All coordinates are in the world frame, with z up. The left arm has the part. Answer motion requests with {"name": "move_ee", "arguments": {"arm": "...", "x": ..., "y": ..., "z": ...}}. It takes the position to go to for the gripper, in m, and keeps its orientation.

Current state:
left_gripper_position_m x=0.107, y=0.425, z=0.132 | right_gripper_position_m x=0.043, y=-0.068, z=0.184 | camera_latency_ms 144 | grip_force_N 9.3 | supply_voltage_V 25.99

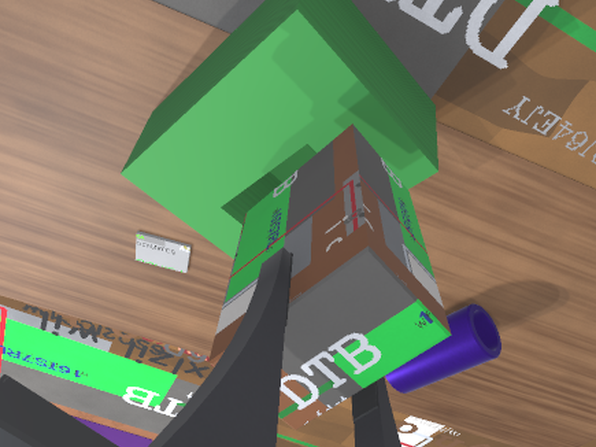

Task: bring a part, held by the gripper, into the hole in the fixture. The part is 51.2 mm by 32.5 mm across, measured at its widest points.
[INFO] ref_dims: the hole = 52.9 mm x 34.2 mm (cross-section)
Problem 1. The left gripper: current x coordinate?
0.107
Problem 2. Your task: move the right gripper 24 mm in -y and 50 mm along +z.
{"name": "move_ee", "arguments": {"arm": "right", "x": 0.043, "y": -0.092, "z": 0.234}}
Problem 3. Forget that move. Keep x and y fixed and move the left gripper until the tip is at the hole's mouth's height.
{"name": "move_ee", "arguments": {"arm": "left", "x": 0.107, "y": 0.425, "z": 0.107}}
